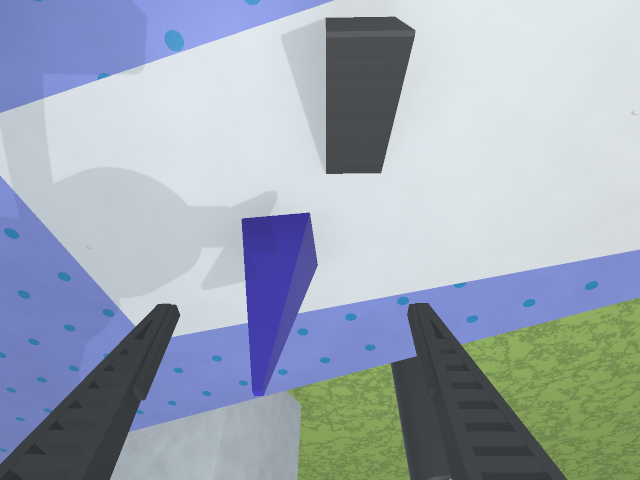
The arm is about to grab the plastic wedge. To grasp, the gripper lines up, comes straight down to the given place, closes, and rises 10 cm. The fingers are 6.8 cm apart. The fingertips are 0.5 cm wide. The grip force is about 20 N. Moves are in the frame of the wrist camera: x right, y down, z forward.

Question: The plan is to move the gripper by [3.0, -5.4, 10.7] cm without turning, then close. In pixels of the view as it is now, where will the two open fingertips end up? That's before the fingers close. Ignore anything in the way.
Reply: [300, 184] and [414, 183]

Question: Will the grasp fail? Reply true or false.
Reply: true
